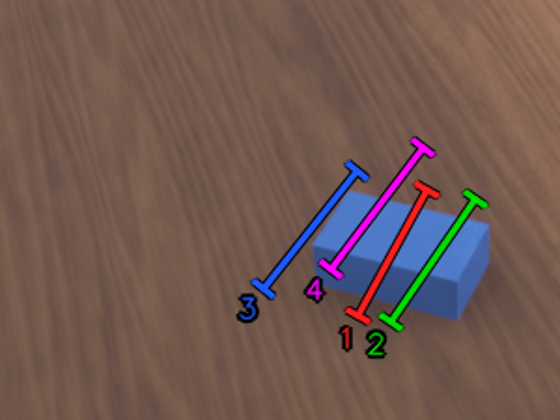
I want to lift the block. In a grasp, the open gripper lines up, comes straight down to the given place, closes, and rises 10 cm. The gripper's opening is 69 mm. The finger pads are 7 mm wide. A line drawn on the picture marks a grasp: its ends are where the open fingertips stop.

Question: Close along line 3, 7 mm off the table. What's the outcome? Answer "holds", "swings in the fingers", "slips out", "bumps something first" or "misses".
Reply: misses
